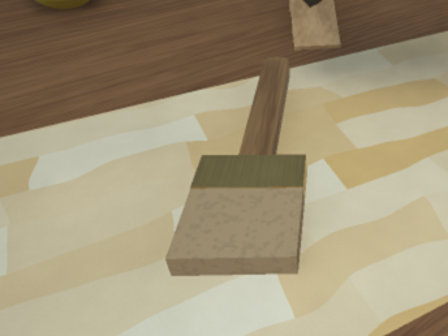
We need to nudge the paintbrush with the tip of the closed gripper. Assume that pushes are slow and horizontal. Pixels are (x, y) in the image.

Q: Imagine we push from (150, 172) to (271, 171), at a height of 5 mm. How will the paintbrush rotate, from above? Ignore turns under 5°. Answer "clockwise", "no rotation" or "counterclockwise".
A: counterclockwise
